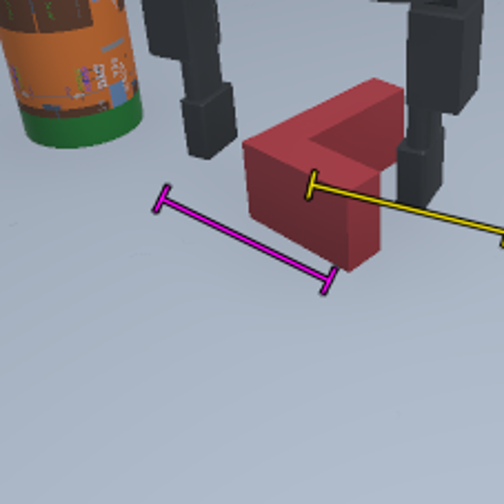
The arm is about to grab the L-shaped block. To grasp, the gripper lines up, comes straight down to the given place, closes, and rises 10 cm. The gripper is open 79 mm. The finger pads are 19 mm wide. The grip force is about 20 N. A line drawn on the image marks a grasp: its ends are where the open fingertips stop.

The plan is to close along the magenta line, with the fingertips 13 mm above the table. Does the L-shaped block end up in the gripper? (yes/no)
no
